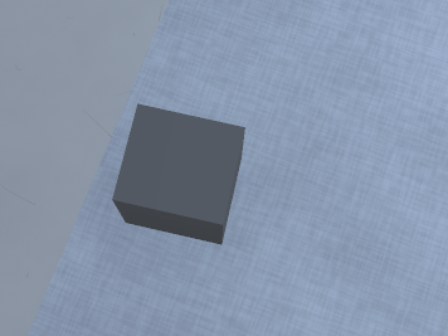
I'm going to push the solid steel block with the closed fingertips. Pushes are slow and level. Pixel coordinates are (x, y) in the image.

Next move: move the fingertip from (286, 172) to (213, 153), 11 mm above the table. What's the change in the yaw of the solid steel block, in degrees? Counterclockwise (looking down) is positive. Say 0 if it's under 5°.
29

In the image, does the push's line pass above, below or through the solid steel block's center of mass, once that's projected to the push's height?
Above it

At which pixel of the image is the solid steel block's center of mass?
(181, 177)

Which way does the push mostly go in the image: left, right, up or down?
left
